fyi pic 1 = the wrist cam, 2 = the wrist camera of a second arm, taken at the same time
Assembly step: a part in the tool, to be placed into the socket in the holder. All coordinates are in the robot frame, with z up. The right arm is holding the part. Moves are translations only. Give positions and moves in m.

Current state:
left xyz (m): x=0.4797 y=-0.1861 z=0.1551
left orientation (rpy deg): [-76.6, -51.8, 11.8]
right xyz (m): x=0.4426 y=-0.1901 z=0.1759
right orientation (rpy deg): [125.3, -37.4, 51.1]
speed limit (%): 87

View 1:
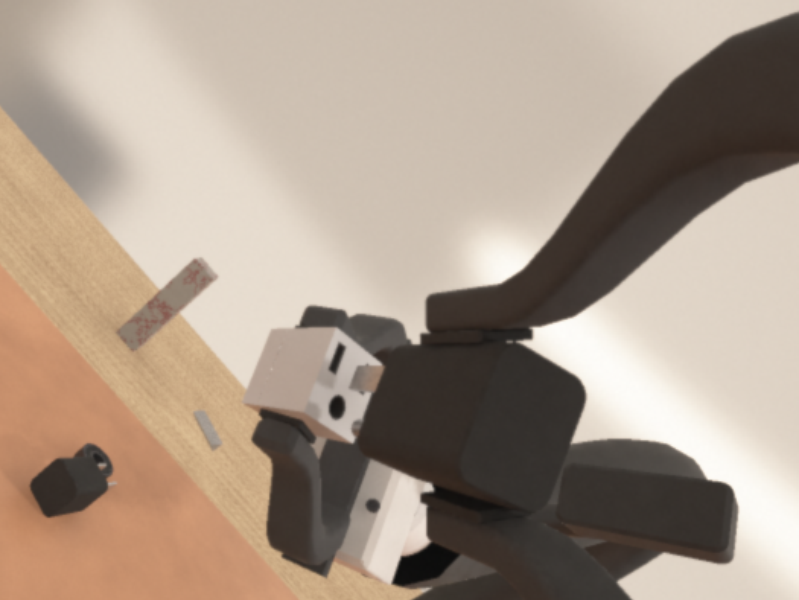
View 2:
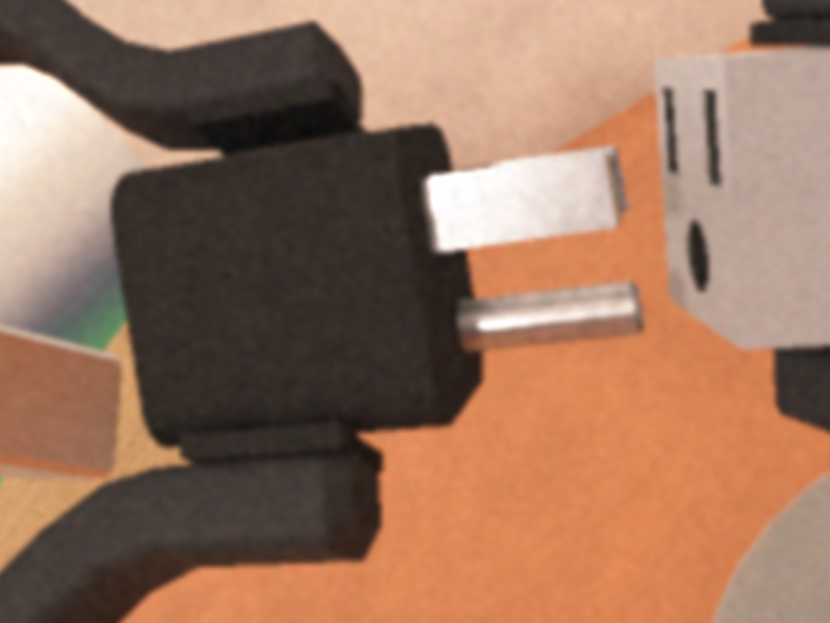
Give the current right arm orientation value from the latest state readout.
[125.3, -37.4, 51.1]
